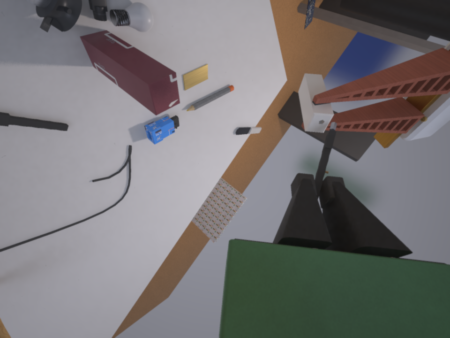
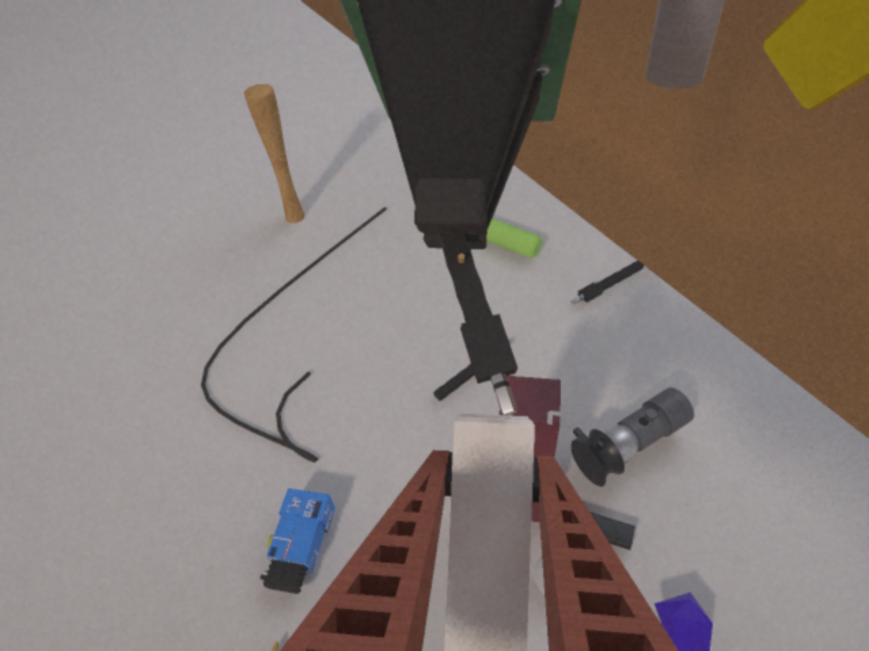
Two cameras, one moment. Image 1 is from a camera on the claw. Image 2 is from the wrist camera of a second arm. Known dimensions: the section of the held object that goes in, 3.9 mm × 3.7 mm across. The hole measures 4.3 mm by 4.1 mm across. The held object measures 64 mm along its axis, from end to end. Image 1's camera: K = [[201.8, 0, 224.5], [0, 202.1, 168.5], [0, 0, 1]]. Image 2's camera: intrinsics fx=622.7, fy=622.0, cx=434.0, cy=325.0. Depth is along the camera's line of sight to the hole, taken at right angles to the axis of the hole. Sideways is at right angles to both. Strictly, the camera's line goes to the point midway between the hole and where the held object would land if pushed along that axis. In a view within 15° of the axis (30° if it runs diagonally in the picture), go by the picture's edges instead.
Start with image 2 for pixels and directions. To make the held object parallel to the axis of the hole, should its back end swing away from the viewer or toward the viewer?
toward
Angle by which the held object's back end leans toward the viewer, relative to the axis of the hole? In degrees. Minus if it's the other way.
-15
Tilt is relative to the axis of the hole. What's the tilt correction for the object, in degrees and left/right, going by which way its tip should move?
20° left
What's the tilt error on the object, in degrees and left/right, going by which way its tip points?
20° right
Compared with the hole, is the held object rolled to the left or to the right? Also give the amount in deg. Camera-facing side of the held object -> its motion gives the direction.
Can't tell exactly from this view: probably between 3° right and 41° right. I'd look again from closer, or from another side.
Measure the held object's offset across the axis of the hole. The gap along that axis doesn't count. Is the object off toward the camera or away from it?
toward
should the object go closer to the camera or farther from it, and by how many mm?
farther from the camera, 9 mm
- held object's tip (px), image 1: (334, 123)
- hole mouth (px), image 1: (321, 122)
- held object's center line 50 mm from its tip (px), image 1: (317, 183)
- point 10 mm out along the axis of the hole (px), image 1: (323, 131)
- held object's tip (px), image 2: (509, 413)
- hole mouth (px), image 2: (503, 417)
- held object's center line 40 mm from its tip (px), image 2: (460, 264)
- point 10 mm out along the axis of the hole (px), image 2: (504, 376)
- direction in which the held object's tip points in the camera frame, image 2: [0.27, 0.90, -0.36]
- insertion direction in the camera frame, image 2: [-0.05, 1.00, -0.08]
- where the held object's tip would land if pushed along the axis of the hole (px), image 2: (509, 420)
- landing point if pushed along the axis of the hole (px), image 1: (333, 121)
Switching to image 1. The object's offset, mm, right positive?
8 mm
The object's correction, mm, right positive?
-8 mm
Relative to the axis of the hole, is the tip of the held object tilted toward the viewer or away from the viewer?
toward
